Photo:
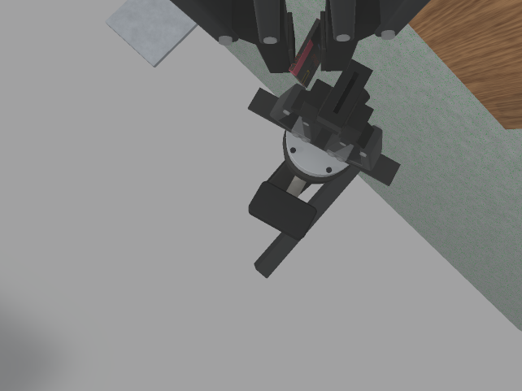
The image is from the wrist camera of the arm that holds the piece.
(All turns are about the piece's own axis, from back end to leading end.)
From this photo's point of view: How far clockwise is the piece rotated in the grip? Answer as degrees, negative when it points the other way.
31
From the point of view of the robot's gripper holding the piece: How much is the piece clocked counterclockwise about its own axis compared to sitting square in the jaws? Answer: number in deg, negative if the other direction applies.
-31
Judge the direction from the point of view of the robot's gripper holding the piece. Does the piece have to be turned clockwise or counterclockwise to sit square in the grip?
Counterclockwise
